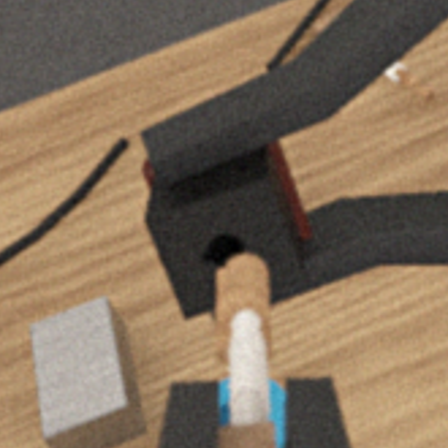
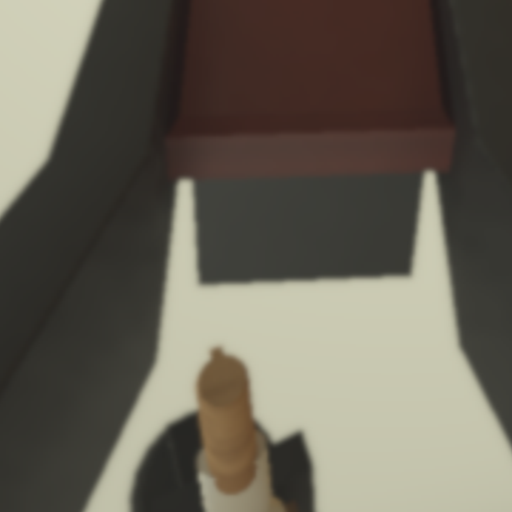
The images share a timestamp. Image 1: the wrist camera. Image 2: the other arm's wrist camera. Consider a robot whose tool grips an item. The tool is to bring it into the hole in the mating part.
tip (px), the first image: (245, 270)
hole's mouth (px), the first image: (225, 250)
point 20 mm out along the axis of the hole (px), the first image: (223, 315)
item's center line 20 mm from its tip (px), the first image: (248, 360)
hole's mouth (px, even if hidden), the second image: (305, 169)
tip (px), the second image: (221, 380)
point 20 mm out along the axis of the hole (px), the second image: (301, 285)
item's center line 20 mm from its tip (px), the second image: (234, 470)
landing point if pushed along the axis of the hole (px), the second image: (216, 237)
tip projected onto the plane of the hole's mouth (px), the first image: (246, 194)

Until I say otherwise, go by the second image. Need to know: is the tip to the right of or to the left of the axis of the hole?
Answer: left

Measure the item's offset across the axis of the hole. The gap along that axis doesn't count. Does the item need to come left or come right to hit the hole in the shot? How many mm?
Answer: Right, 7.9 mm

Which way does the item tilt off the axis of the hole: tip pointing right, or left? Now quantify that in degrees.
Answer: left, 3°

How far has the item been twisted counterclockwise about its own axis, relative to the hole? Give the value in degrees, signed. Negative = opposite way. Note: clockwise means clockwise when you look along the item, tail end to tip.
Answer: -15

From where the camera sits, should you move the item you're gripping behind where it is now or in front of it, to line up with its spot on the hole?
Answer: Behind

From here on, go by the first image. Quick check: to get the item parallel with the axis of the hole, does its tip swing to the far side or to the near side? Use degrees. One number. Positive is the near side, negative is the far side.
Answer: -3

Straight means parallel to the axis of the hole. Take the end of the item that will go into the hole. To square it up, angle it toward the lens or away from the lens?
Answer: Away from the lens

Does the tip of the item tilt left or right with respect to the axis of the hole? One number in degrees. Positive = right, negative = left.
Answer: -1
